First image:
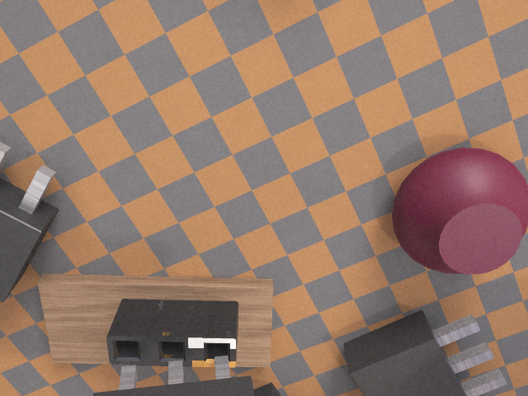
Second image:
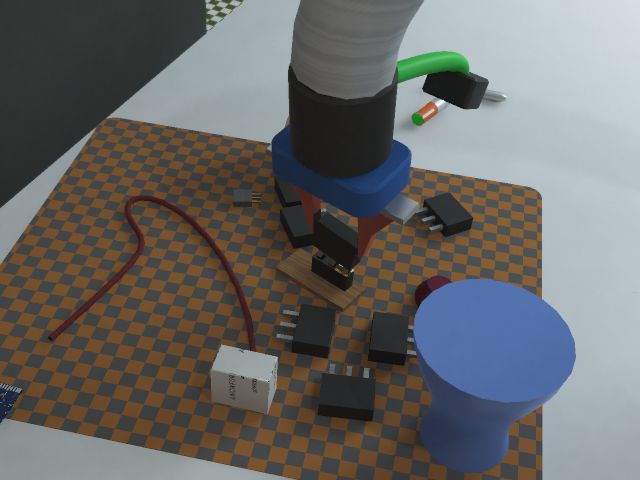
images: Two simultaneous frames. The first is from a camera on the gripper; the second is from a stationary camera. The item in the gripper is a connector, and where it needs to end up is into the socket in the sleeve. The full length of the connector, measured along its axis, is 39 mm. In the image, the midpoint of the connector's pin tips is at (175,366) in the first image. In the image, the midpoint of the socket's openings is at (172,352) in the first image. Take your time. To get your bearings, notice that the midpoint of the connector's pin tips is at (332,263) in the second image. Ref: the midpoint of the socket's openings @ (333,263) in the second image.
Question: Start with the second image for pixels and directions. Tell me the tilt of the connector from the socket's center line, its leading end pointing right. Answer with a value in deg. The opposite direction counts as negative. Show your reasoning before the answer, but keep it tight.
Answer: Leading end at (332,263)
30 mm back along its center line: (339,237)
If it were straight, that would be at (335,234)
The difference has a component of 4.8 px right
At about 1.35 px/mm, that's 4.8 / 1.35 = 3.6 mm
Its rear end leans asin(3.6 / 30) = 7° that way, so its leading end points left
Final answer: -7
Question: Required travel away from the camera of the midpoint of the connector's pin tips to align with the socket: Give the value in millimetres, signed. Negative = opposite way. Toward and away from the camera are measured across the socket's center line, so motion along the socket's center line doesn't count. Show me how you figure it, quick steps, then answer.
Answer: The second image: leading end at (332,263), socket at (333,263)
The first image: leading end at (175,366), socket at (172,352)
Let g be the gap along the axis, d the offset away from the second image's camera, and s the offset to the right in the second image
s ≈ -0.5 mm
In the second image it looks -0.5 mm out along the axis: 0.72 g + 0.69 d = -0.5
In the first image it looks 3.3 mm out along the axis: 0.68 g - 0.5 d - 0.53 s = 3.3
Solving: g = 2.2 mm, d = -3.0 mm
Final answer: 3.0
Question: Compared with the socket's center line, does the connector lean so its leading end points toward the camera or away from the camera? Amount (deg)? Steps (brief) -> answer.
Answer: If it were straight, the connector would be seen about 46° from end-on
It's seen about 42° from end-on
Its rear end leans 46 - 42 = 4° toward the camera, so its leading end points away from the camera
Final answer: 4° away
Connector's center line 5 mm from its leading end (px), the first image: (175,380)
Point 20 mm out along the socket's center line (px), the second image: (335,244)
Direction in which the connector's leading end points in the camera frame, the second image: [-0.17, 0.66, 0.73]
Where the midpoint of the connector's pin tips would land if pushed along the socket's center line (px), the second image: (332,265)
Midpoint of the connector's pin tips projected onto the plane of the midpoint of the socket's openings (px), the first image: (177,360)
